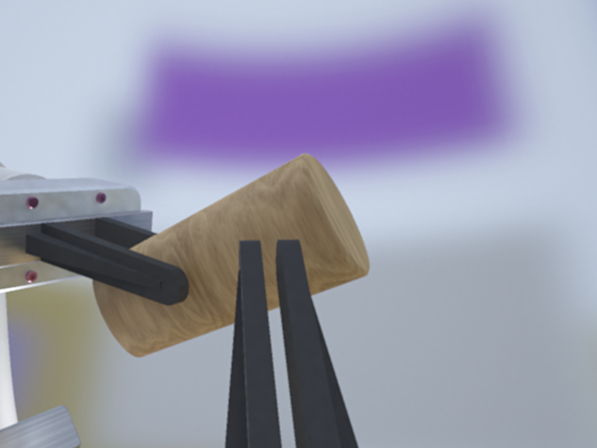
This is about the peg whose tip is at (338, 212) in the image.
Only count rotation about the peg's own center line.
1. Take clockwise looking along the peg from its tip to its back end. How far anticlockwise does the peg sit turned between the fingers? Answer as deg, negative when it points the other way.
13
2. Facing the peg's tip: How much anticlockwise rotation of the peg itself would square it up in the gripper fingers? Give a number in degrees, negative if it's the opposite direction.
-13
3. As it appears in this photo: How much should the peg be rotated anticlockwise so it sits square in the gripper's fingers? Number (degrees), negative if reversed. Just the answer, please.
-13
